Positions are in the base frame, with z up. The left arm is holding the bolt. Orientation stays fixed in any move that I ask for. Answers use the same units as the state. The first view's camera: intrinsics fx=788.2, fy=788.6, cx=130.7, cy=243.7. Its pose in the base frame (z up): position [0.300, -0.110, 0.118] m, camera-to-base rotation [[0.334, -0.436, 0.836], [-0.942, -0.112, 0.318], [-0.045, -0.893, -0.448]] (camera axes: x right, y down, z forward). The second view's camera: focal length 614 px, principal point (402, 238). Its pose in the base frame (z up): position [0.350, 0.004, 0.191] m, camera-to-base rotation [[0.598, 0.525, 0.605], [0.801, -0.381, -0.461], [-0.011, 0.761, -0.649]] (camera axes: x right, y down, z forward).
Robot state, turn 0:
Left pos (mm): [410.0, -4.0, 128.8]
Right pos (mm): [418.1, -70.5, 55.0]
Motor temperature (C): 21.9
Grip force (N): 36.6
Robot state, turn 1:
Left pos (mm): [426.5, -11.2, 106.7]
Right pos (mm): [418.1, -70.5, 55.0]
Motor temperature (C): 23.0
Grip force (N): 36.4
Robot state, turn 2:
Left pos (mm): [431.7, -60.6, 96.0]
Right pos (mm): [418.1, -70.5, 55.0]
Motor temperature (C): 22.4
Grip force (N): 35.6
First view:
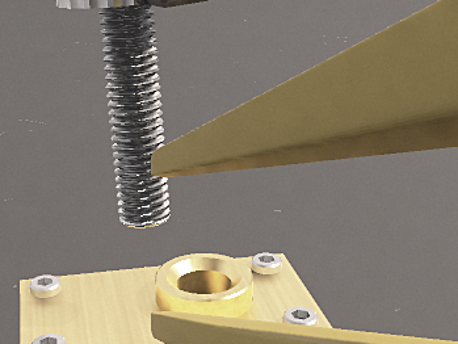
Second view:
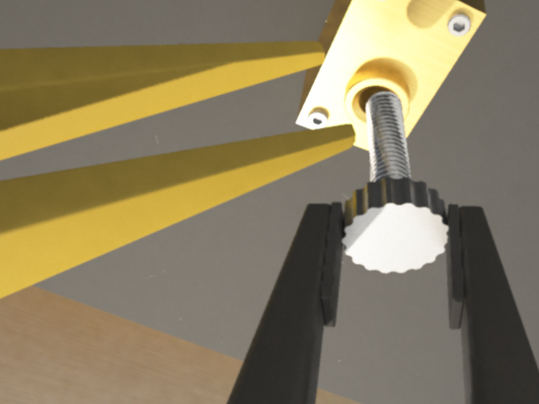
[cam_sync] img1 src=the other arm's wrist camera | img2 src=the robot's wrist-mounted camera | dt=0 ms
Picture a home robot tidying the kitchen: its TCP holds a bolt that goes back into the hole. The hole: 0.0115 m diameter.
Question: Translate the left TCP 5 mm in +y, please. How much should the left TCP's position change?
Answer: [0.0, 5.0, 0.0]
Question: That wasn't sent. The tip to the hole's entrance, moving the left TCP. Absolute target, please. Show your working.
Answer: Now at [431.7, -60.6, 96.0]
Move by [7.8, -9.6, -15.1]
x: 431.7 + 7.8 = 439.5
y: -60.6 - 9.6 = -70.2
z: 96.0 - 15.1 = 80.9
=> [439.5, -70.2, 80.9]
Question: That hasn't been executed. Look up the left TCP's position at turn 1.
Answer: [426.5, -11.2, 106.7]
